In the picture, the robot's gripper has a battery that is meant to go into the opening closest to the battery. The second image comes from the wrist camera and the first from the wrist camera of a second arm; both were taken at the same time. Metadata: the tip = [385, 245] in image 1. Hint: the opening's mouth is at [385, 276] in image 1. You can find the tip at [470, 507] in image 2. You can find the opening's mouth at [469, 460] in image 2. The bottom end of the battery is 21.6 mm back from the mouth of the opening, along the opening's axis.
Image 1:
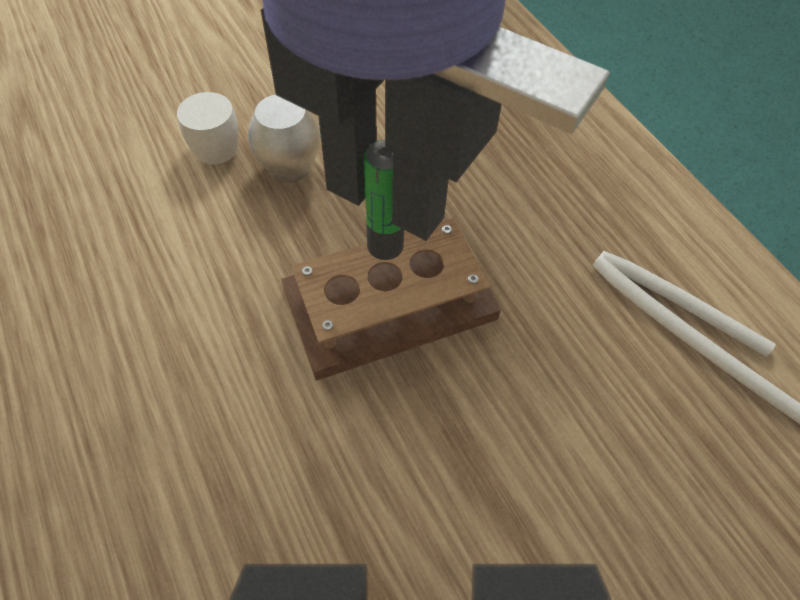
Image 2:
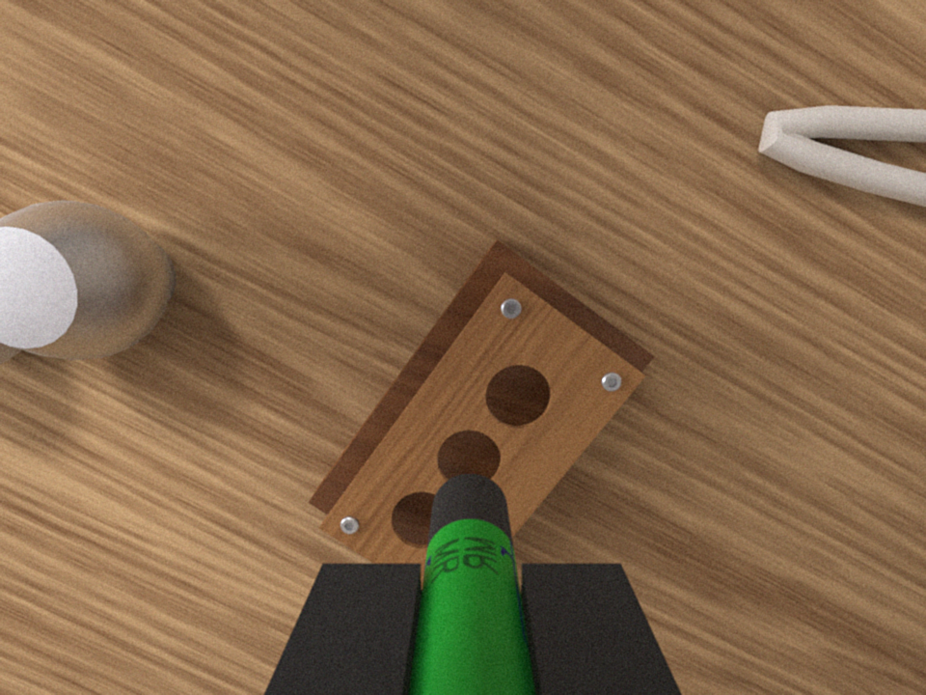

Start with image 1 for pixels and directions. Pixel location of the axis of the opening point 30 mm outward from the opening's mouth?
[385, 232]
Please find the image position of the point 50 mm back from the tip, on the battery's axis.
[385, 154]
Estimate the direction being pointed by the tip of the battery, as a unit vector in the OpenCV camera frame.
[-0.03, 0.53, 0.85]
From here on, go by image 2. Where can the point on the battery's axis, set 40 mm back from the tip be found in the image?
[471, 677]
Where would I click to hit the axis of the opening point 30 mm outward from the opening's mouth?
[469, 530]
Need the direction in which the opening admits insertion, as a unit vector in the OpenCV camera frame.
[0.01, -0.21, 0.98]
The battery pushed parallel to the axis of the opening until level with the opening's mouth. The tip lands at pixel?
[469, 460]
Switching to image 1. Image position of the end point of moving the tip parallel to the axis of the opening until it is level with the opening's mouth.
[385, 276]
